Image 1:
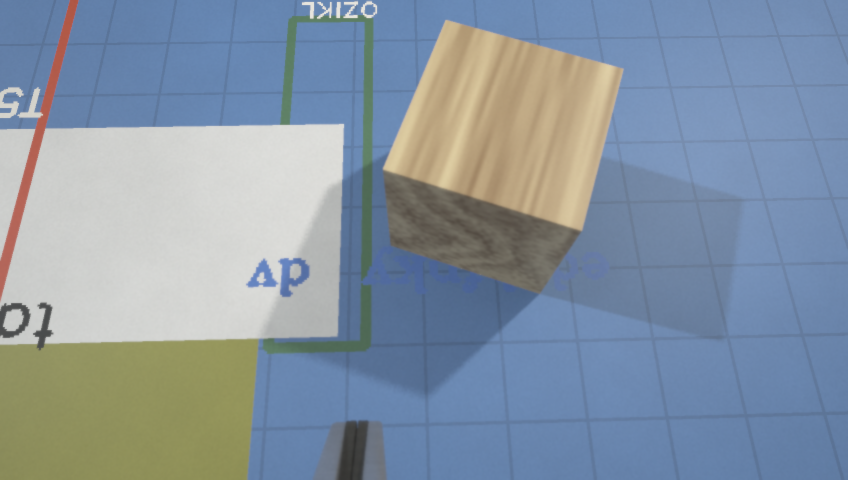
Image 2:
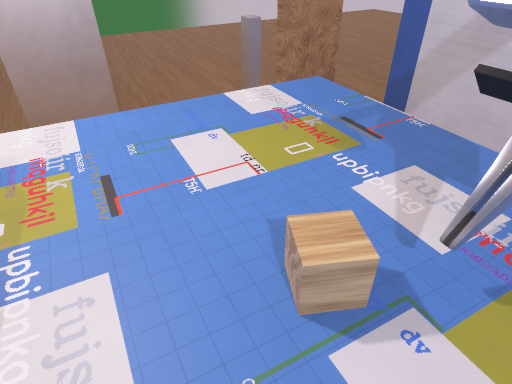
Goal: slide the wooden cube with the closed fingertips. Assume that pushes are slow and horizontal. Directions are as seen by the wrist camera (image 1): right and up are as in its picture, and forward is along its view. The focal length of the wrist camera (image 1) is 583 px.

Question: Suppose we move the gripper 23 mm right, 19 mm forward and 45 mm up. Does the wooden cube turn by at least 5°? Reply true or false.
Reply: false

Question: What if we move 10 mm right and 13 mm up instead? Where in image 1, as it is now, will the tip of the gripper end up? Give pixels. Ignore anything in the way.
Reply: (414, 359)

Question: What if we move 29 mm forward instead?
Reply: (372, 389)

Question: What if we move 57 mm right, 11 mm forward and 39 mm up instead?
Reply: (647, 219)

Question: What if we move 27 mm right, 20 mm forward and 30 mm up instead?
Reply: (494, 261)

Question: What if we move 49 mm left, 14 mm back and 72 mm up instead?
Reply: (33, 4)
